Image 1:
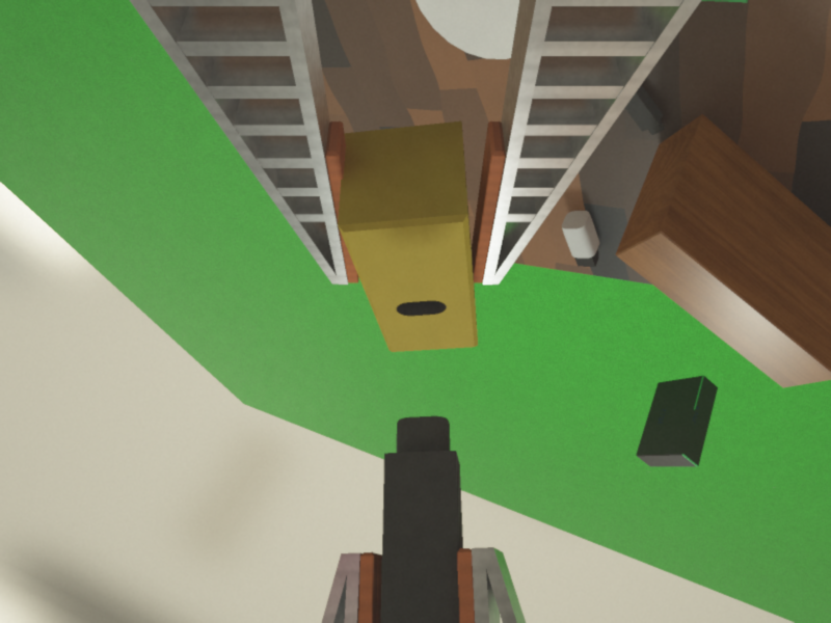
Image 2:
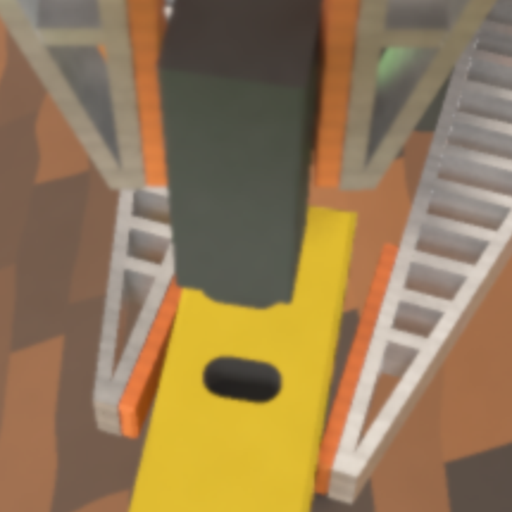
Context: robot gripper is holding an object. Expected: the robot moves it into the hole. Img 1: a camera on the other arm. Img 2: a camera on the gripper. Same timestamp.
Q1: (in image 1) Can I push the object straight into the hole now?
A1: Yes. It's lined up and straight, so slide it straight in.

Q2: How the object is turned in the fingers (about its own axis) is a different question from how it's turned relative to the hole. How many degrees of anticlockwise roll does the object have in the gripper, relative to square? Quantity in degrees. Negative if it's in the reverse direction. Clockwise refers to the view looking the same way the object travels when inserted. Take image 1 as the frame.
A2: -10

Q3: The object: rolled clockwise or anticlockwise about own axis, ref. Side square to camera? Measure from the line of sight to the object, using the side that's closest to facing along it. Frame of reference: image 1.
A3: anticlockwise

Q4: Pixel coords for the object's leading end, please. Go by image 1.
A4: [422, 420]

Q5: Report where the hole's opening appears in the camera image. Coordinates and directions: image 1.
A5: [421, 308]

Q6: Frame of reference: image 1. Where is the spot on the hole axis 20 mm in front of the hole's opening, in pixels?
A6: [423, 437]

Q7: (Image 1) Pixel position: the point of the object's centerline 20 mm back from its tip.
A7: [424, 581]

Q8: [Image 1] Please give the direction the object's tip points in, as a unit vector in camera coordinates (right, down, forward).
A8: [-0.01, -0.88, 0.47]

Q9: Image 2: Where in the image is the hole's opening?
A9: [242, 379]

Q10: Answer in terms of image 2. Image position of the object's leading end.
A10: [242, 286]

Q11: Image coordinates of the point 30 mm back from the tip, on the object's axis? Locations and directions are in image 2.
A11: [241, 47]

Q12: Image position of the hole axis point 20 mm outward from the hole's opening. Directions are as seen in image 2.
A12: [242, 269]

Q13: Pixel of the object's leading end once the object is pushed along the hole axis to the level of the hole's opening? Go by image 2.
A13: [242, 380]

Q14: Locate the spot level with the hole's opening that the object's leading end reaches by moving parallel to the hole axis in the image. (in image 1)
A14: [421, 308]
